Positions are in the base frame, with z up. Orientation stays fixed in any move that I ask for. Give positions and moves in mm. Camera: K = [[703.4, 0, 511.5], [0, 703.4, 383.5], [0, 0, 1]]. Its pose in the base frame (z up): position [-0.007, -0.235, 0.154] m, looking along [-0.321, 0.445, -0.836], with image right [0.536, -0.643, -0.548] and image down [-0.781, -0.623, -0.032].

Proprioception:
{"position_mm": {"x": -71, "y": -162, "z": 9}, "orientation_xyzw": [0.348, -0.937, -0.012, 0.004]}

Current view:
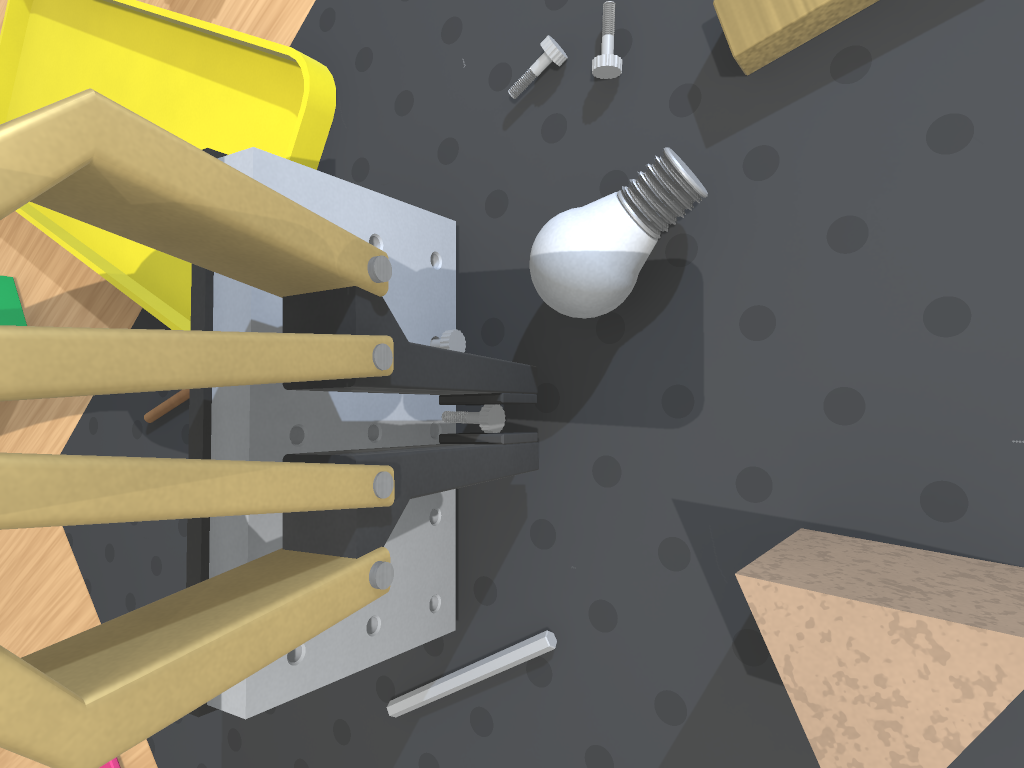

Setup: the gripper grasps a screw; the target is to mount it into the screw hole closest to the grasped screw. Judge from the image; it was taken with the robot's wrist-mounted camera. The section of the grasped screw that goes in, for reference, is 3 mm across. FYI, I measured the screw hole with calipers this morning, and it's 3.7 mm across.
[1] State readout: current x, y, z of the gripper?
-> {"x": -71, "y": -162, "z": 9}
